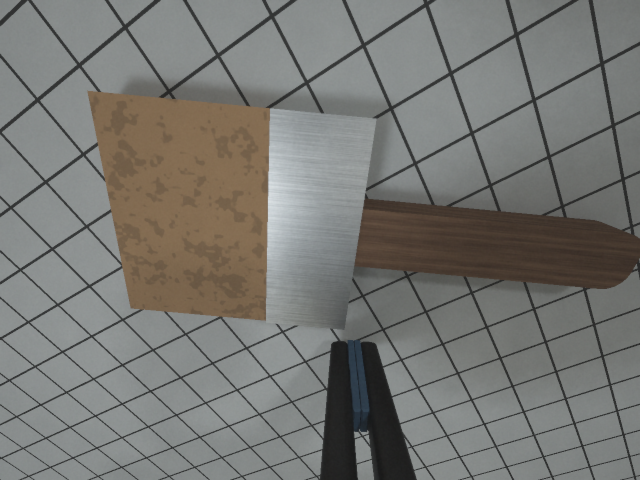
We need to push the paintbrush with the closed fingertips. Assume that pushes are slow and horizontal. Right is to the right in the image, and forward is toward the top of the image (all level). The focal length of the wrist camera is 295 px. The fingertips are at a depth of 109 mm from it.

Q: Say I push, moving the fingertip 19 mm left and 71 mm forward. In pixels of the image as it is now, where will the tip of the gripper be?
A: (294, 149)

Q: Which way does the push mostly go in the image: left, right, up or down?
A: up

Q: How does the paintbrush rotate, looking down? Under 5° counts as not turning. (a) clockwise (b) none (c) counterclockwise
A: b

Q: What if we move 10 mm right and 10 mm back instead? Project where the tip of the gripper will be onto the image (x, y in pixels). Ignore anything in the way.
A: (378, 370)

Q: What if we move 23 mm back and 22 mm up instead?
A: (354, 450)
